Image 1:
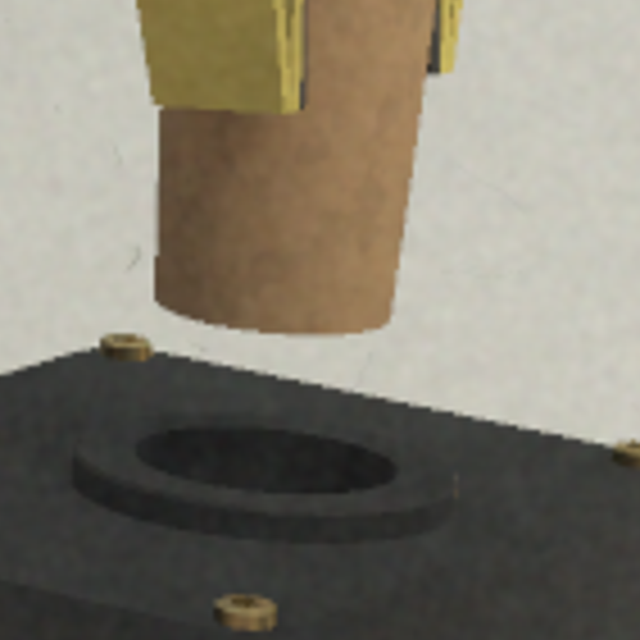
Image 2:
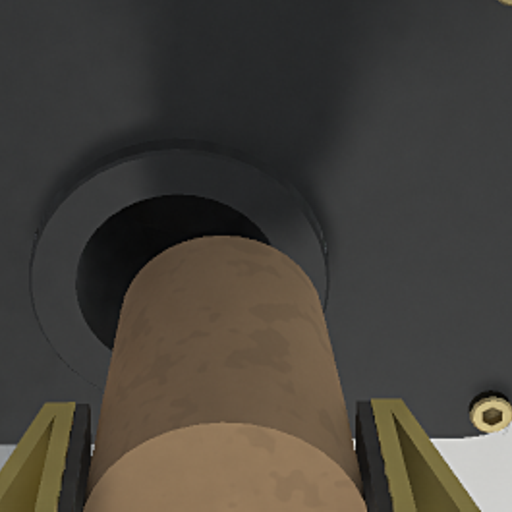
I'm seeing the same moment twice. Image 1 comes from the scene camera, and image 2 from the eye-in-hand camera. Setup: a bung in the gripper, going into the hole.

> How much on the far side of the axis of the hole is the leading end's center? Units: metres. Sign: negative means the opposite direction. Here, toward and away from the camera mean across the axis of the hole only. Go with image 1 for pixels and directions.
0.0057
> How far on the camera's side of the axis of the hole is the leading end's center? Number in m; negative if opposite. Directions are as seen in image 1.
-0.0057
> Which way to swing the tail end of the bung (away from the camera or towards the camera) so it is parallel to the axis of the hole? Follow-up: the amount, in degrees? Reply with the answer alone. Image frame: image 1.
0.0°
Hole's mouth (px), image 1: [265, 460]
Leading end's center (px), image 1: [272, 307]
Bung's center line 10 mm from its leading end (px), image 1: [282, 196]
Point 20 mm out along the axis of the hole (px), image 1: [285, 234]
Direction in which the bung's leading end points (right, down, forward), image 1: [-0.09, 1.00, 0.03]
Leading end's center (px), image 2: [221, 324]
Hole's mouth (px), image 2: [179, 286]
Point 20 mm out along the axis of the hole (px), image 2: [174, 398]
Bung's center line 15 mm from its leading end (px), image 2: [223, 417]
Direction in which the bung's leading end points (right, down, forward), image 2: [0.01, -0.33, 0.95]
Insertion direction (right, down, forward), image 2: [0.01, -0.33, 0.95]
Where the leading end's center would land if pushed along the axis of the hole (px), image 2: [220, 261]
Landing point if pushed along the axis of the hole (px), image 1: [260, 444]
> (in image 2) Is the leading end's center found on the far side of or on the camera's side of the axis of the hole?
Camera's side
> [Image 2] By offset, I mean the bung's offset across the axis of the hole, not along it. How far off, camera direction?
3.3 mm too close to the camera.
